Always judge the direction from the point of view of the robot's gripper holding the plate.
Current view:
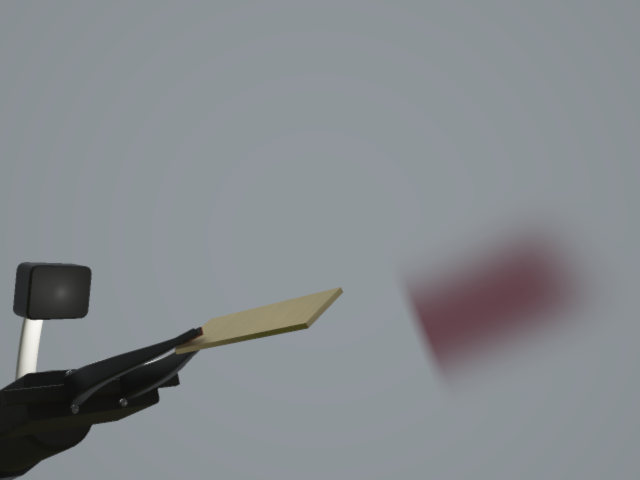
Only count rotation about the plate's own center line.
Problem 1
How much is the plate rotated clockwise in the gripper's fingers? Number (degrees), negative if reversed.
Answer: 31
